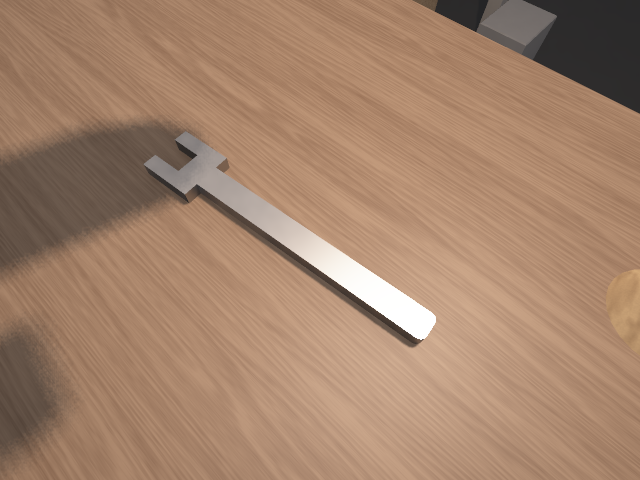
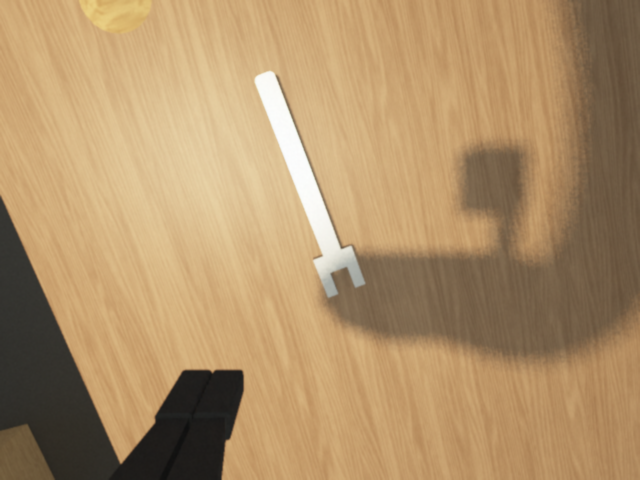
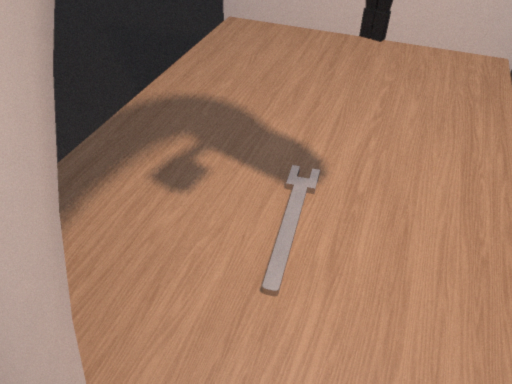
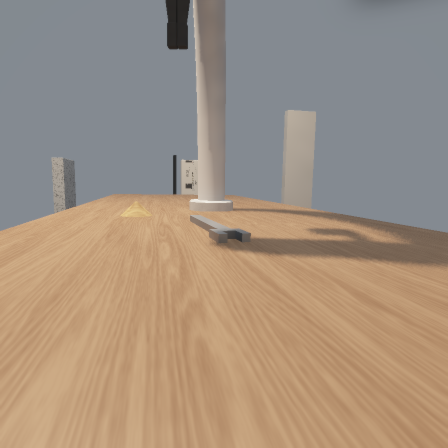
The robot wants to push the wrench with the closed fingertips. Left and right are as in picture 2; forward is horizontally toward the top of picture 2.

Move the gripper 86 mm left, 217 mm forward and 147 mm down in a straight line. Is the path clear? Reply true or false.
true
